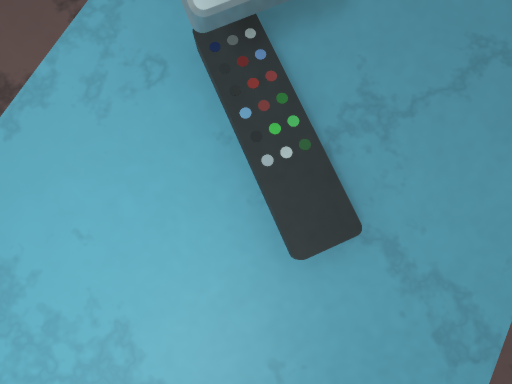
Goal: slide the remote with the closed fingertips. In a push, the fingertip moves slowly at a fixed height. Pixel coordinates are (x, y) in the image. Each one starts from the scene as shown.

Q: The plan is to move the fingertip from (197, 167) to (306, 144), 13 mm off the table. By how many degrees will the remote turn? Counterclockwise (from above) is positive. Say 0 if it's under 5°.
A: 26

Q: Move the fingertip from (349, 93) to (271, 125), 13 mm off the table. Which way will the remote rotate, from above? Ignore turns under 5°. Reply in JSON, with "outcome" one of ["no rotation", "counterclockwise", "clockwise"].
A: {"outcome": "no rotation"}

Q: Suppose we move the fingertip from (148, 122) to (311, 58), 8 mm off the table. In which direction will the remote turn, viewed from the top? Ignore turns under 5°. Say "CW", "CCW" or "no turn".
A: CW

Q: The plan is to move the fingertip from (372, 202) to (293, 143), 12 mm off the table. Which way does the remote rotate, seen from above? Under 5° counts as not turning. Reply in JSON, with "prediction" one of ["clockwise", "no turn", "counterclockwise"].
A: {"prediction": "clockwise"}

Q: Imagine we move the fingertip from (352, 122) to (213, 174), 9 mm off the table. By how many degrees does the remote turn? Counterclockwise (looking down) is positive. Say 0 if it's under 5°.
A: -44

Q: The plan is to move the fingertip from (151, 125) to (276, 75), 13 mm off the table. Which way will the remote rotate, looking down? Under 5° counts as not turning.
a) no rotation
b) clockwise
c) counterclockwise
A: b

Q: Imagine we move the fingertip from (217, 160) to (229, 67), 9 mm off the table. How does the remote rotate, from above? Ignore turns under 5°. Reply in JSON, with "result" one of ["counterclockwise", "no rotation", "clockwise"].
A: {"result": "clockwise"}

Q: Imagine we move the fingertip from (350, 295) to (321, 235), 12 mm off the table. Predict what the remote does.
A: It slides along with almost no turn.

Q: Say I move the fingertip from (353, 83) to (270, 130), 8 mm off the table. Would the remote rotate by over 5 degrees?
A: No

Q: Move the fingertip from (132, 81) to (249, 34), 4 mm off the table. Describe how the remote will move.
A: It slides, and turns clockwise by about 25° (seen from above).
